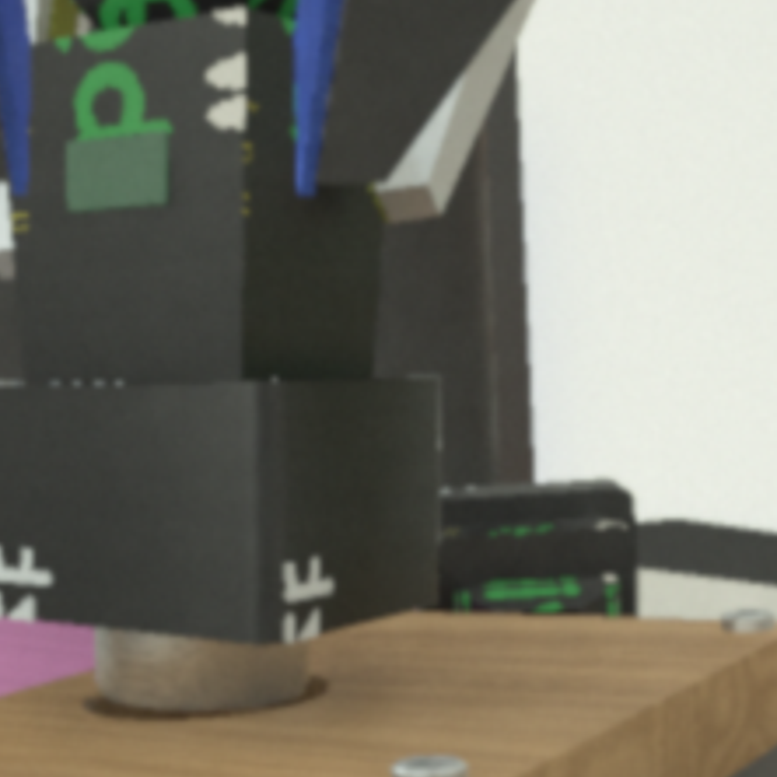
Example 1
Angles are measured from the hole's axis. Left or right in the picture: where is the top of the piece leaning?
Right
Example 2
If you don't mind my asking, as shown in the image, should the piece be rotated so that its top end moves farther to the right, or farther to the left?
Its top end should move 4° farther to the left.
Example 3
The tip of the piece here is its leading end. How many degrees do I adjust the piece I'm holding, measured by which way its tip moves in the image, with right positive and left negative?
4°
